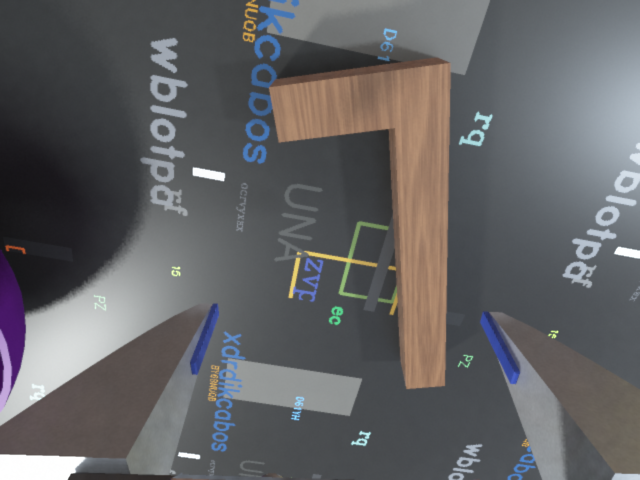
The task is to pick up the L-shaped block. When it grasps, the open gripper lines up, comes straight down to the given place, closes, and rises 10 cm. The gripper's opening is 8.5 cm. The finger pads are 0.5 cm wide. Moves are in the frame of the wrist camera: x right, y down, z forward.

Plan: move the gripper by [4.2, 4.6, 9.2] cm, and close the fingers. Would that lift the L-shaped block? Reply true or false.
true

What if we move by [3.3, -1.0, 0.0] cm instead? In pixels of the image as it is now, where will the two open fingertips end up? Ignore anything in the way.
[321, 276] and [583, 284]

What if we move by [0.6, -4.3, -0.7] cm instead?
[232, 171] and [508, 179]
